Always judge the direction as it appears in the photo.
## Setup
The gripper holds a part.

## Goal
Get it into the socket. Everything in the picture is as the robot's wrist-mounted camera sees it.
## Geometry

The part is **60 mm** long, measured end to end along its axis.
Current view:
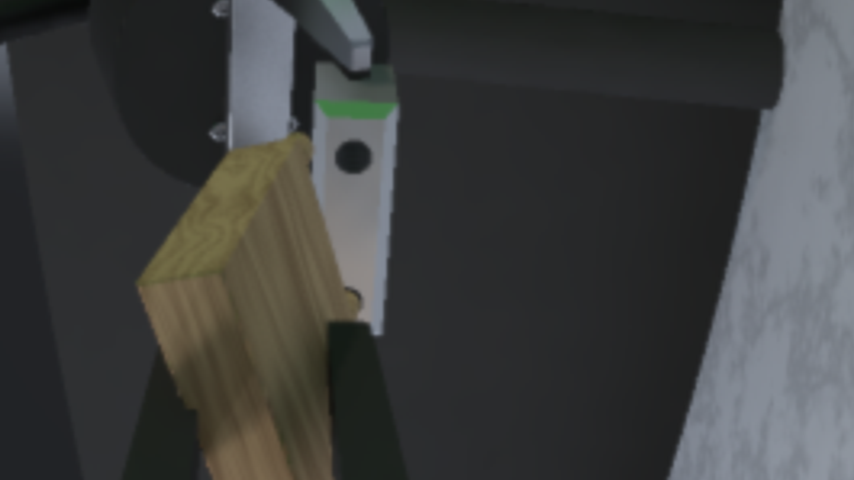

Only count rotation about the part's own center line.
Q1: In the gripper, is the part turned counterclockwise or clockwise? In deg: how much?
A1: counterclockwise, 18.0 degrees
